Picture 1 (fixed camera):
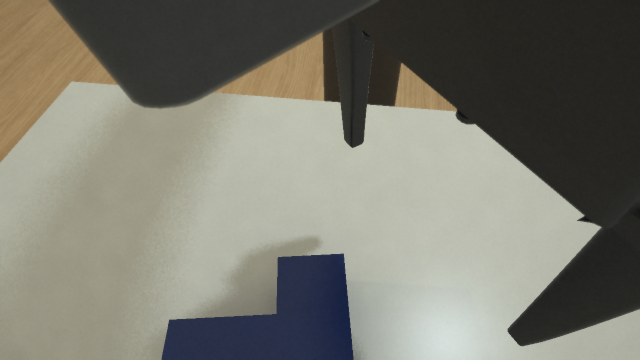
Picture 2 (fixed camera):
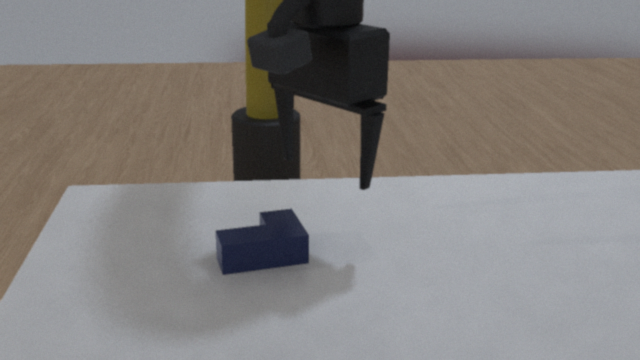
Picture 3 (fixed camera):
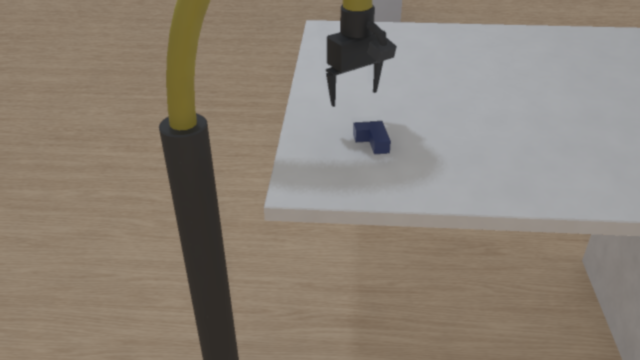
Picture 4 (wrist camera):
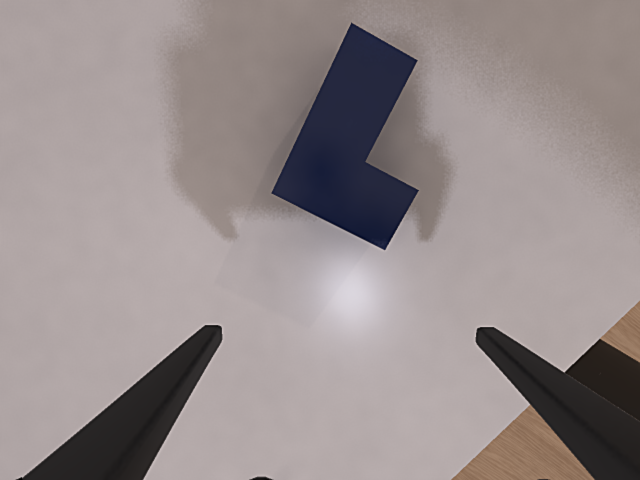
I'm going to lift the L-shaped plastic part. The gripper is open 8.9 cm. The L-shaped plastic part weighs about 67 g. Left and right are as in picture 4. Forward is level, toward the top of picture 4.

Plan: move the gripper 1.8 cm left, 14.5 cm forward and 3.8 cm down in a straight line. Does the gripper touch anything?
No
